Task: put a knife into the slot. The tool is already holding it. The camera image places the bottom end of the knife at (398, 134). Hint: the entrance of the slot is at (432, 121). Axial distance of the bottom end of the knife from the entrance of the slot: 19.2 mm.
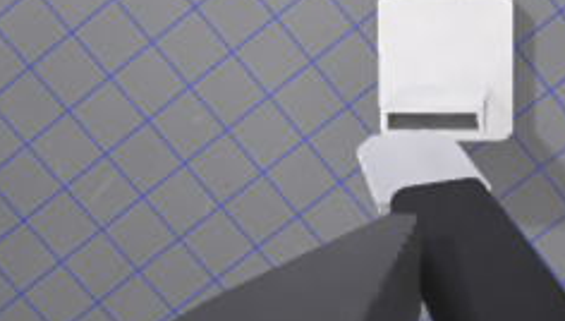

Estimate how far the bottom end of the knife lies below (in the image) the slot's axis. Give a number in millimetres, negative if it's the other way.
-1
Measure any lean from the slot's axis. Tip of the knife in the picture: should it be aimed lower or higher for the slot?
lower
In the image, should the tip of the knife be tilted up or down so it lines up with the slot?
down
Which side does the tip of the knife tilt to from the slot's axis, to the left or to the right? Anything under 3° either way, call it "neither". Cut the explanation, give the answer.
left
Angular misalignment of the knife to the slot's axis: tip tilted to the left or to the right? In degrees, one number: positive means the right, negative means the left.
-18.4
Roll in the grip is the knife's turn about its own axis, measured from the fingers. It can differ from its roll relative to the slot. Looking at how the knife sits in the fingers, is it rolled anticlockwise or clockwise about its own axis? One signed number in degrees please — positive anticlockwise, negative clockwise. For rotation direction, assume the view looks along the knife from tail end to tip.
1.0
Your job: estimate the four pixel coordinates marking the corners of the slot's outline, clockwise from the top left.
(386, 112), (478, 112), (478, 130), (387, 130)
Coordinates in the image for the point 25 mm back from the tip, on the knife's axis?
(422, 175)
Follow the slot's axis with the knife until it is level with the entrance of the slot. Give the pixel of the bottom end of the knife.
(409, 118)
